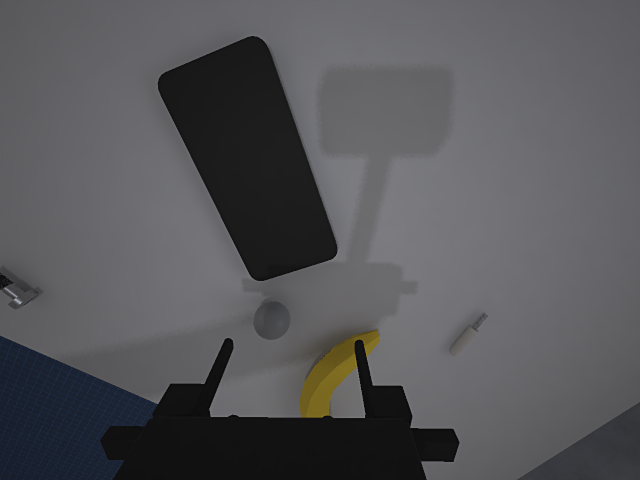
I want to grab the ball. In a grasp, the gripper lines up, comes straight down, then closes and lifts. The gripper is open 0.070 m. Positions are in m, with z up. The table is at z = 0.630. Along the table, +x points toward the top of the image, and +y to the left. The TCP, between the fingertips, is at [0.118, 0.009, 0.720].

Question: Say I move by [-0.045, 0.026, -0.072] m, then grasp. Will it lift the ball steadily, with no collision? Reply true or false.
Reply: true
